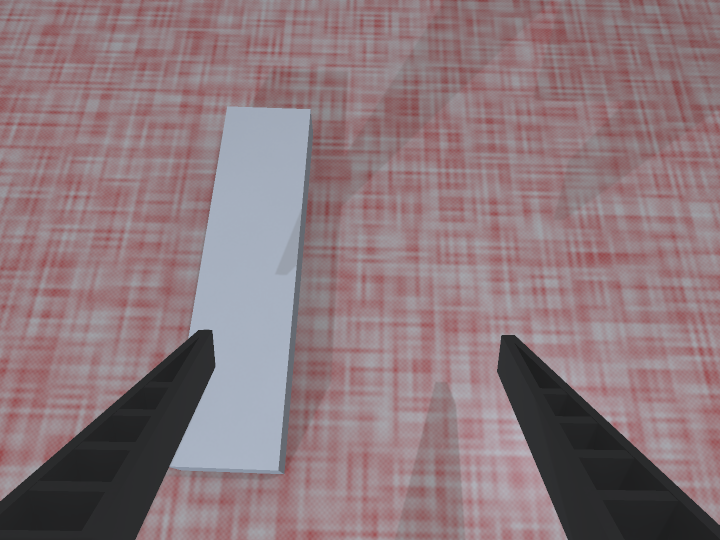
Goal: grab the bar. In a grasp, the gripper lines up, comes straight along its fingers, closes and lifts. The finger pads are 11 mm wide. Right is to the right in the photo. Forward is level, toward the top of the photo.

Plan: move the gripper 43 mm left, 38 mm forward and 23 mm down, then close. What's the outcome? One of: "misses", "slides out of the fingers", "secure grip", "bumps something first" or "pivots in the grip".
secure grip

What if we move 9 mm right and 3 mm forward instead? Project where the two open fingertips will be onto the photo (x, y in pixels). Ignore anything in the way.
[250, 337] and [532, 342]

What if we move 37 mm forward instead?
[228, 221] and [485, 225]

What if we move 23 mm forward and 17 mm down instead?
[235, 289] and [477, 293]
